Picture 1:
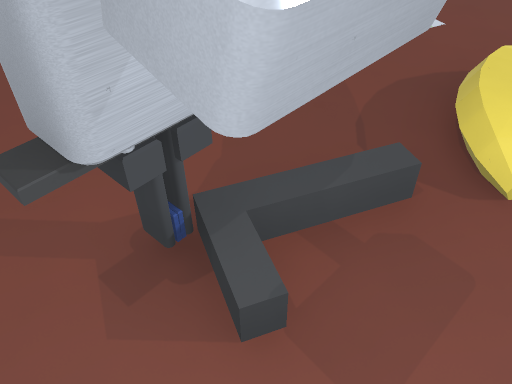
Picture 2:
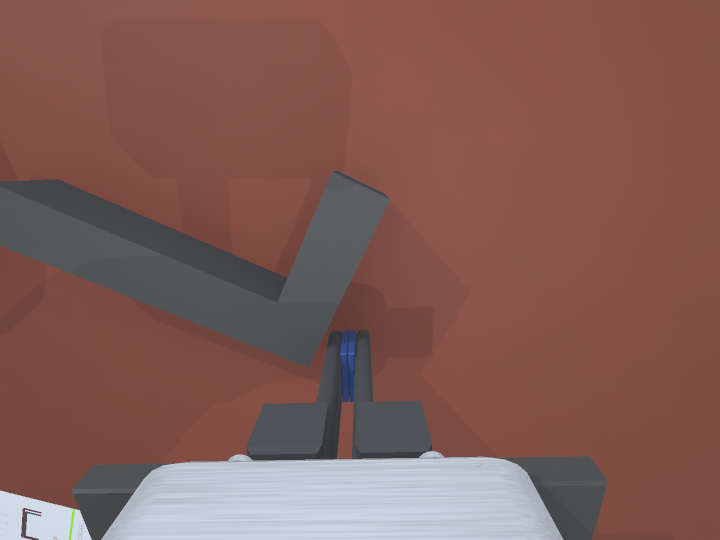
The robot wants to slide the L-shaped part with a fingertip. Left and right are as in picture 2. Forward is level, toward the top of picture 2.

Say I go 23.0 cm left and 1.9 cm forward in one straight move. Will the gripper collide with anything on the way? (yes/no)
yes
